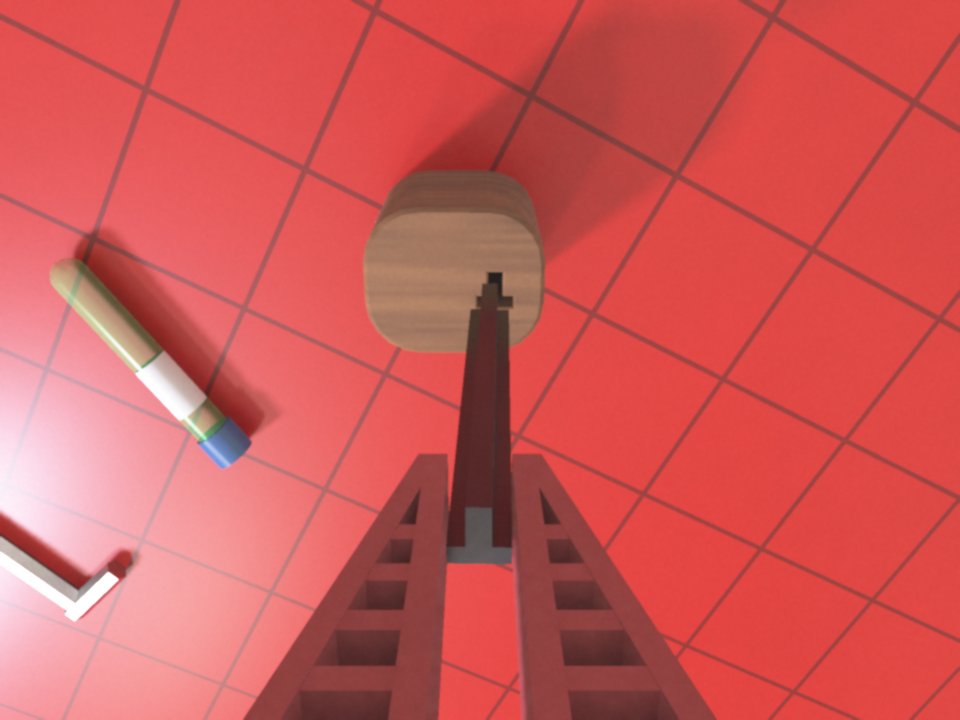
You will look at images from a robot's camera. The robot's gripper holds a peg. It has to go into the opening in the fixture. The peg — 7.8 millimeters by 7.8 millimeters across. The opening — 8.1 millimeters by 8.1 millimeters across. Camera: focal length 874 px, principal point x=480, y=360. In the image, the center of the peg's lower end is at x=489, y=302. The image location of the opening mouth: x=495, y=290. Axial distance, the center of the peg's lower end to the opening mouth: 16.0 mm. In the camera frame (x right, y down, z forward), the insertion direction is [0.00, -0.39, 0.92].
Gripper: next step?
Shift the peg 1.3 mm right and 3.0 mm away from the camera. Then slide it straight in.
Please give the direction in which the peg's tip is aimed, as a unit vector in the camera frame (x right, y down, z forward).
[0.03, -0.40, 0.92]
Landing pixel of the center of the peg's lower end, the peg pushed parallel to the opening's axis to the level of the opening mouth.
x=489, y=277
